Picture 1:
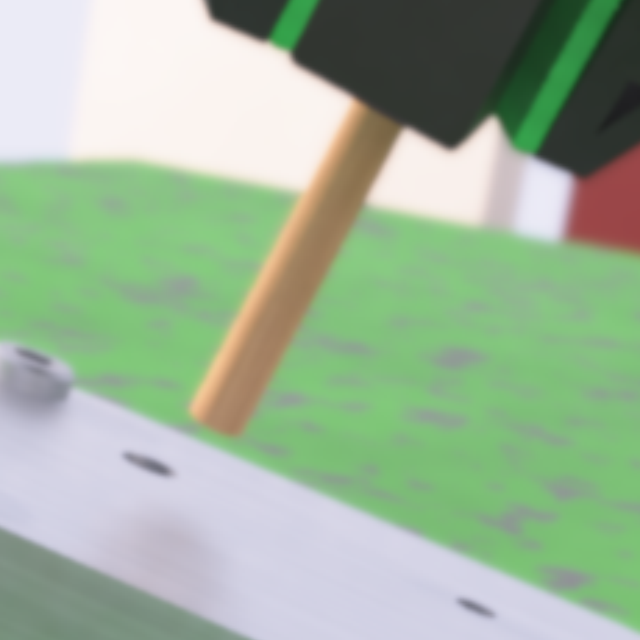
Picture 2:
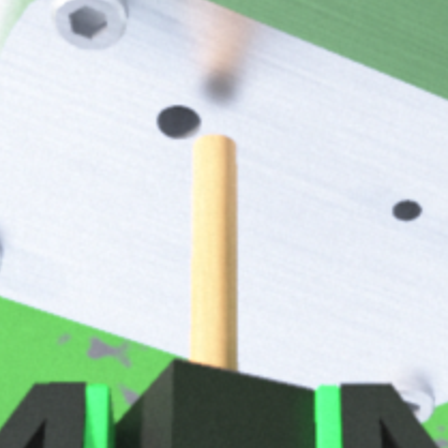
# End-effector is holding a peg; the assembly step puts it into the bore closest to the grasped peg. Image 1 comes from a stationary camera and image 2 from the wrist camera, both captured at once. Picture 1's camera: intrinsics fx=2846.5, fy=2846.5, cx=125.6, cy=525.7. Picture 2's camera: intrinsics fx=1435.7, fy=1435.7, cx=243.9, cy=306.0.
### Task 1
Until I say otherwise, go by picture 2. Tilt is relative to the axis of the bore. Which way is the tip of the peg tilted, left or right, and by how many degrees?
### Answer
Left, 3 degrees
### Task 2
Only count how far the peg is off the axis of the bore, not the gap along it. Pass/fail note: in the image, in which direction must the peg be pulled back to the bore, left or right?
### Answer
Left
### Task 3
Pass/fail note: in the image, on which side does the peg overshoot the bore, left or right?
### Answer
Right
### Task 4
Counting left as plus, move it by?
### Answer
3.5 mm
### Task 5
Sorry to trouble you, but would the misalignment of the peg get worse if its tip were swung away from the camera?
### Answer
No
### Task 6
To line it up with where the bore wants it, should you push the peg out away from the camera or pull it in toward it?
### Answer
Push out
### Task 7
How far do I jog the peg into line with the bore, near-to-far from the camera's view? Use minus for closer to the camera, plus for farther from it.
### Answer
+1.1 mm
